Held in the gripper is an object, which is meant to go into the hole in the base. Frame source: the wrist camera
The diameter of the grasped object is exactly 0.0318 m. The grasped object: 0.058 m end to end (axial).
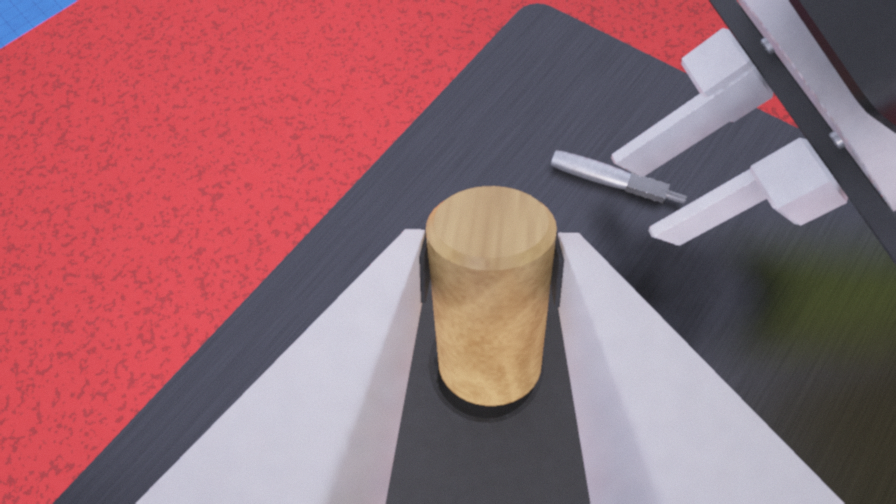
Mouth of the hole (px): (485, 363)
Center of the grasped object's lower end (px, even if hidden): (489, 364)
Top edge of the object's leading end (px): (488, 330)
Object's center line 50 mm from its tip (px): (490, 245)
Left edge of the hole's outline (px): (433, 363)
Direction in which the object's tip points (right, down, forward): [0.05, 0.74, 0.67]
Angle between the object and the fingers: 74°
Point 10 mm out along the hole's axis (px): (485, 356)
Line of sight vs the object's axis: 36°
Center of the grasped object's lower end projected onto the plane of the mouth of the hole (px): (489, 370)
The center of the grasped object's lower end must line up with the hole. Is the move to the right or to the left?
Left
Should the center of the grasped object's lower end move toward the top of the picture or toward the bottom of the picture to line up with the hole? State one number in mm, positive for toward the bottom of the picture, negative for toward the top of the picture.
-2.5
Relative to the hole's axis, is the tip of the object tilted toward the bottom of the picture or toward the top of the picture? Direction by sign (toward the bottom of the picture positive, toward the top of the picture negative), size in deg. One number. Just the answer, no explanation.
25
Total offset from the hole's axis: 2.8 mm
